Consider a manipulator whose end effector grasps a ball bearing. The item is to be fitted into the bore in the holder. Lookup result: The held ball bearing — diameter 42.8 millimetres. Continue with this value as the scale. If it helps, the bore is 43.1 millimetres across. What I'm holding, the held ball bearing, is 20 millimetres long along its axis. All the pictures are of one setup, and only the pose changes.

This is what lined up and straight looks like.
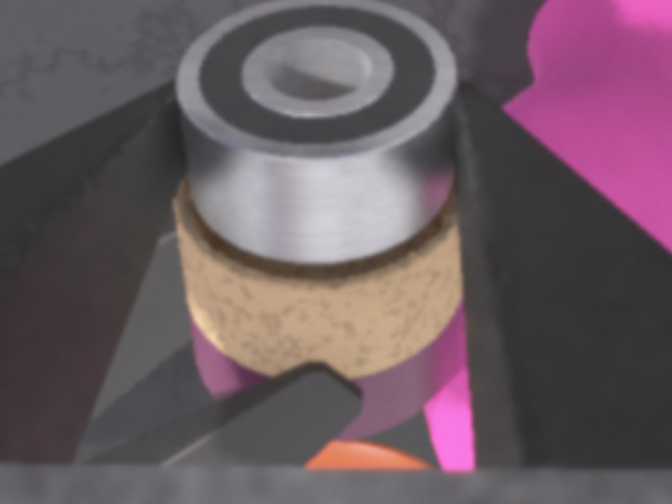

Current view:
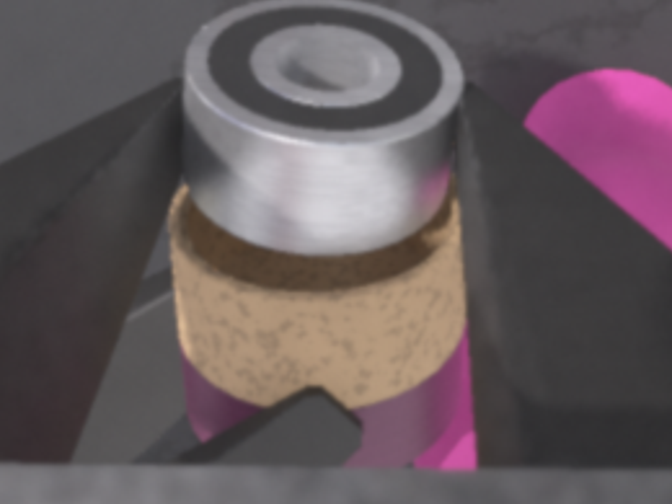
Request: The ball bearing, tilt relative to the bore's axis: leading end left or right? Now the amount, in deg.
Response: left, 5.9°
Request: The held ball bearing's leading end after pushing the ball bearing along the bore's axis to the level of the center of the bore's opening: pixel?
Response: (317, 196)
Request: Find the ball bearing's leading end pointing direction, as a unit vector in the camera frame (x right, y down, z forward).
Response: [-0.12, 0.87, 0.47]

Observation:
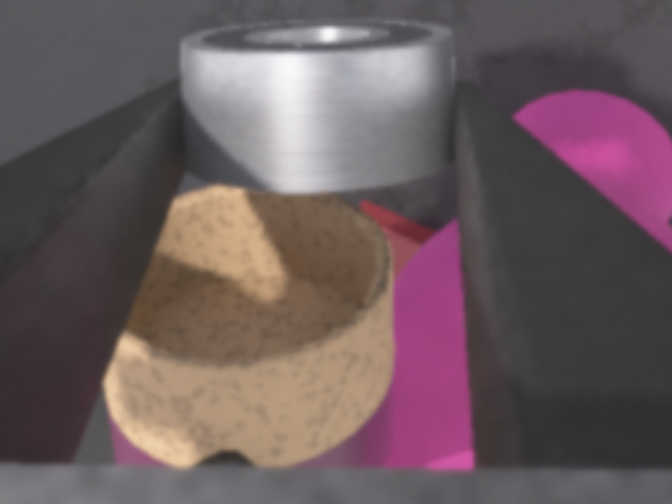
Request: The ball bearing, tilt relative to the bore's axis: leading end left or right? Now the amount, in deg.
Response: left, 1.3°
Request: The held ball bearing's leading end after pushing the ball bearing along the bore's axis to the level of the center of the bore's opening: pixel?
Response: (325, 247)
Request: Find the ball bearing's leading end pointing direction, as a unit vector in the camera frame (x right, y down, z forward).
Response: [0.02, 1.00, 0.09]

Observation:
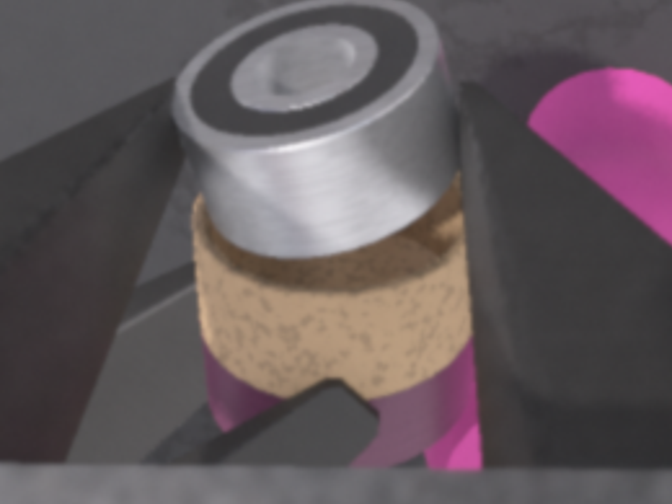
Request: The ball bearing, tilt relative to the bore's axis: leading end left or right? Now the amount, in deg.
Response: right, 13.3°
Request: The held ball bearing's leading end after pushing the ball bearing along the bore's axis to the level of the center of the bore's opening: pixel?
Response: (336, 217)
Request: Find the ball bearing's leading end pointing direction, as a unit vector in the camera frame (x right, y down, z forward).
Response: [0.21, 0.85, 0.47]

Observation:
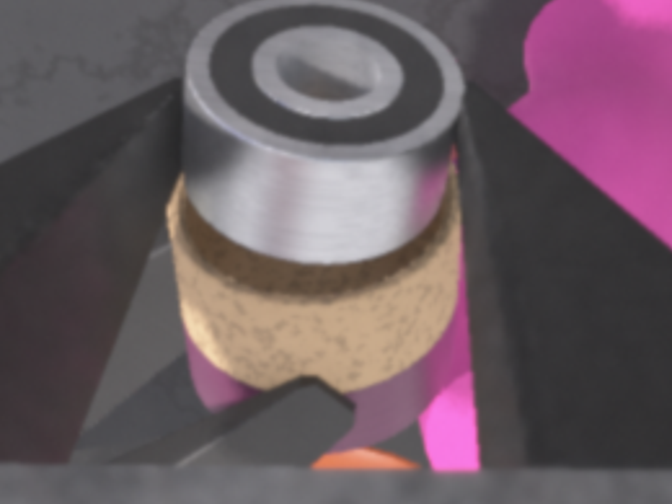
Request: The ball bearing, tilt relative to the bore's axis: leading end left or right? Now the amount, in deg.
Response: left, 8.3°
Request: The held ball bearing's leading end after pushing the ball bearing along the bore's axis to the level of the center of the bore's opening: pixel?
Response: (315, 192)
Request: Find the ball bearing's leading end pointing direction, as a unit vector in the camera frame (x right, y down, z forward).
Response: [-0.16, 0.83, 0.53]

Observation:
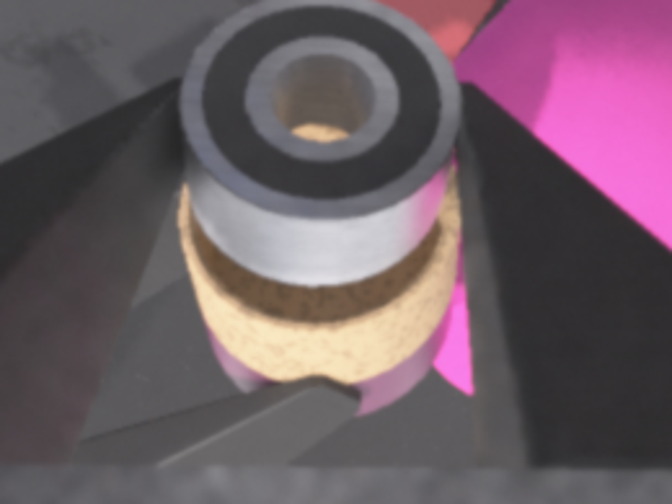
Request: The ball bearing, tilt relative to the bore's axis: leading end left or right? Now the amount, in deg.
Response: left, 5.4°
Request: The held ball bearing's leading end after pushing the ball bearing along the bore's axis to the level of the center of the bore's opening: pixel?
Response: (321, 199)
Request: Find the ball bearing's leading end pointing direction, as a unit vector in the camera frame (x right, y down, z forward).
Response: [-0.11, 0.65, 0.75]

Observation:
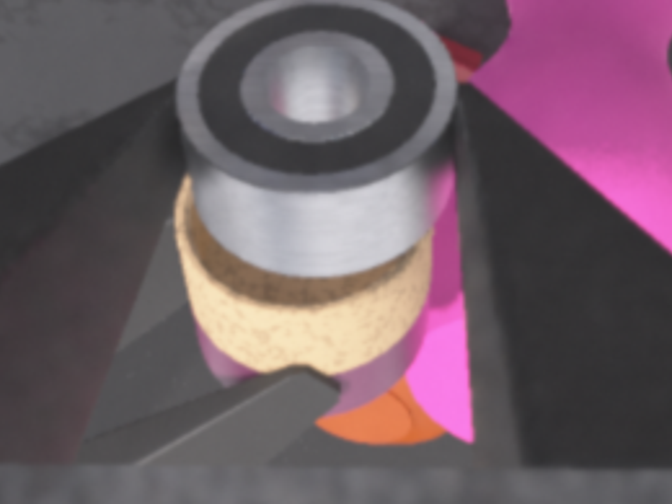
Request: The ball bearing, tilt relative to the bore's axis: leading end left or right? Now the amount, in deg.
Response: 0.0°
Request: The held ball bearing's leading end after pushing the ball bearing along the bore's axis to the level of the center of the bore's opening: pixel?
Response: (329, 260)
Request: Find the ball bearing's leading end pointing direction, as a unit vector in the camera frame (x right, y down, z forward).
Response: [-0.01, 0.75, 0.66]

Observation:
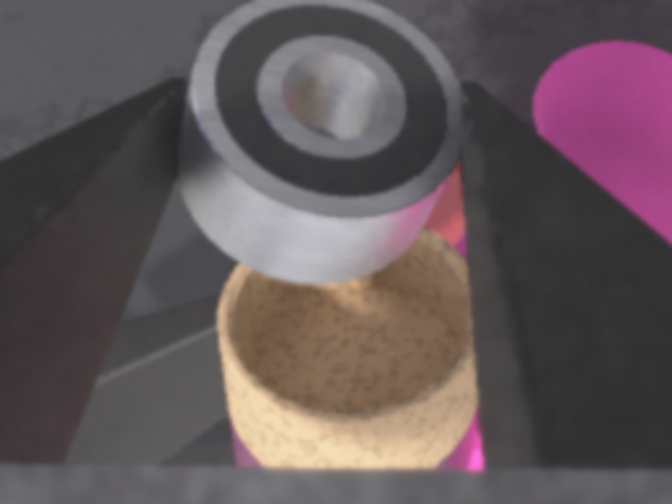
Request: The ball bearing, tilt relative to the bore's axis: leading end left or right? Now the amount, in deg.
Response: left, 13.8°
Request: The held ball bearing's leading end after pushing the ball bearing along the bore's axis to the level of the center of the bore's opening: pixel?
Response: (315, 305)
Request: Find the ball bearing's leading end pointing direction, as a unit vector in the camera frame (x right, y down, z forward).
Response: [-0.27, 0.65, 0.71]
